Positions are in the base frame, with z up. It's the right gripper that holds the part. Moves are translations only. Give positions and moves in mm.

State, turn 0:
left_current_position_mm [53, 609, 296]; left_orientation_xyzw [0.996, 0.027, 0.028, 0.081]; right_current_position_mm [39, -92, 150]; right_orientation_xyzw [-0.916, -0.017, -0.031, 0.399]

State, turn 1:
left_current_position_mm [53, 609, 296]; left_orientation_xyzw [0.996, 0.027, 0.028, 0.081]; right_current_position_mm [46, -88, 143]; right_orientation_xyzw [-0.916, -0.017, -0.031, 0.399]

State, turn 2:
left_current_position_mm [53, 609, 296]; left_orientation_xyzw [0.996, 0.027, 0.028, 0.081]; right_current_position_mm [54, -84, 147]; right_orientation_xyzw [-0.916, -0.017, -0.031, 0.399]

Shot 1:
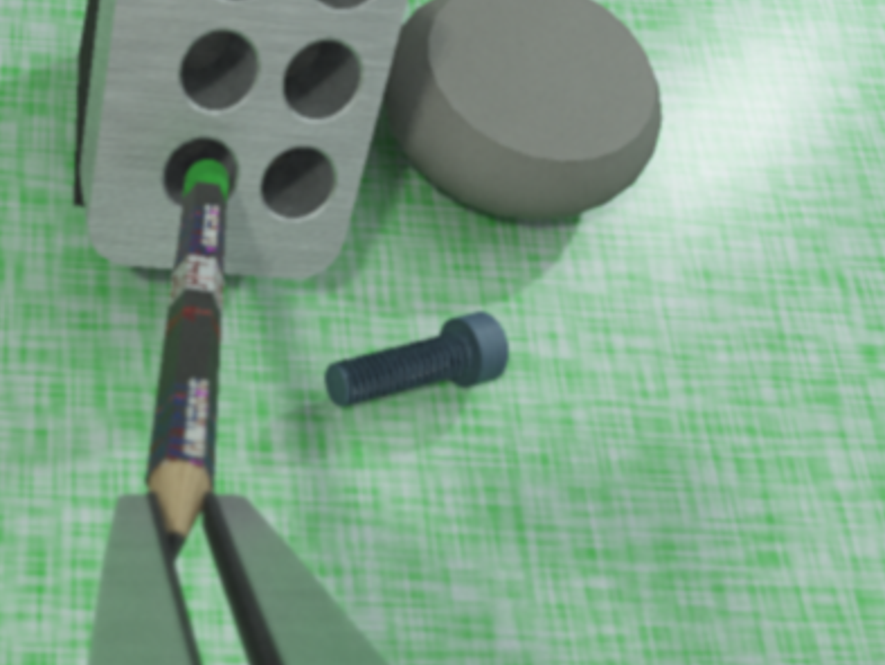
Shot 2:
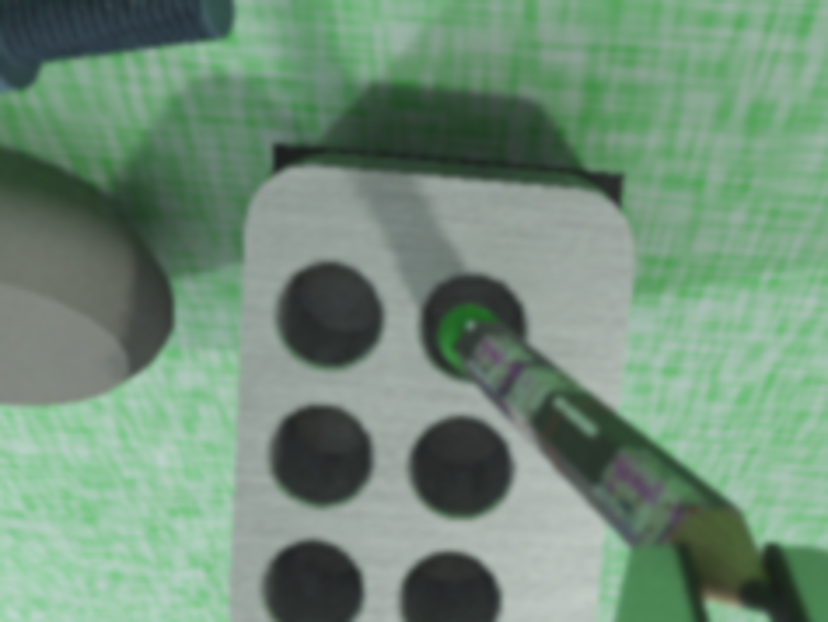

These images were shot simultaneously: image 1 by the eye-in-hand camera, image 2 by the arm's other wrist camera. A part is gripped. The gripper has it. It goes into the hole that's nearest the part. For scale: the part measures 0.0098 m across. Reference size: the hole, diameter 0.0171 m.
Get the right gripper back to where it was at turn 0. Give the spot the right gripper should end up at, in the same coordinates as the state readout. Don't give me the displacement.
[39, -92, 150]
